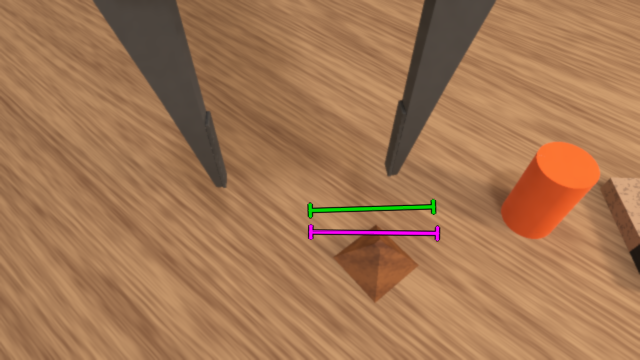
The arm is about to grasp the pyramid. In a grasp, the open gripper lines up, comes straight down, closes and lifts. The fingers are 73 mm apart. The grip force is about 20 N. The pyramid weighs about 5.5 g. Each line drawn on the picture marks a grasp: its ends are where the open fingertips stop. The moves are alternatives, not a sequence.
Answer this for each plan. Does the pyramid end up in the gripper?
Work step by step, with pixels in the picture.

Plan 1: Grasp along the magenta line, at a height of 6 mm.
Open fingertips: (310, 231) and (437, 233)
Way in: clear.
The fingers overlap it by 6 mm from their tips.
They meet a corner or a slope.
That's too steep for friction to hold.
Answer: No.

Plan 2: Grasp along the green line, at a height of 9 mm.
Open fingertips: (310, 210) and (433, 206)
Way in: clear.
Between the pads: nothing. They close 12 mm to the side of it.
Answer: No.
